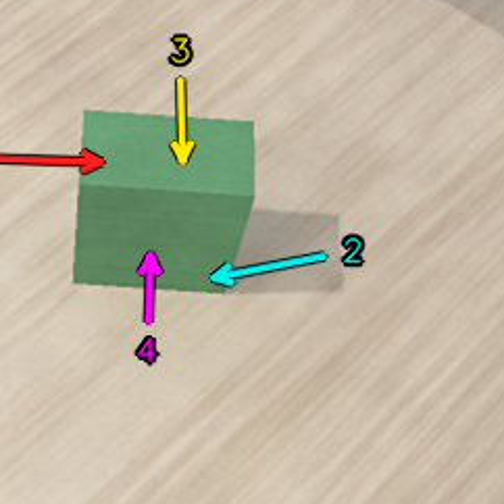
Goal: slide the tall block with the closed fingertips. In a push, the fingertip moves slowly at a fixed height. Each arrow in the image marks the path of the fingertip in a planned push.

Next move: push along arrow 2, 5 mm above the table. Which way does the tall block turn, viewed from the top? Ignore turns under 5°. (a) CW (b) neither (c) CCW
a
